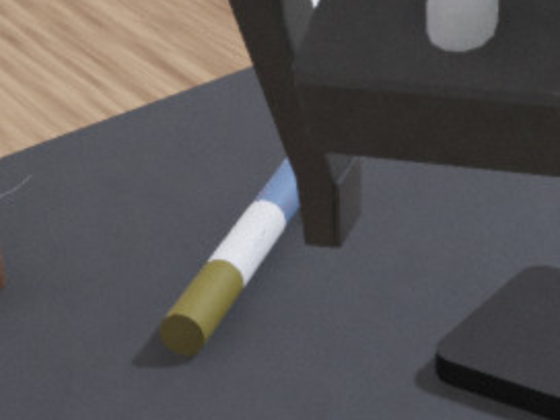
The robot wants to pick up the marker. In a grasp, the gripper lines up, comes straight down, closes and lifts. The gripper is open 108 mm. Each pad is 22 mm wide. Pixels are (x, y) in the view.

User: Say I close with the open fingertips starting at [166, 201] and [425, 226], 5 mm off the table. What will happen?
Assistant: It's held firmly, and lifts cleanly.
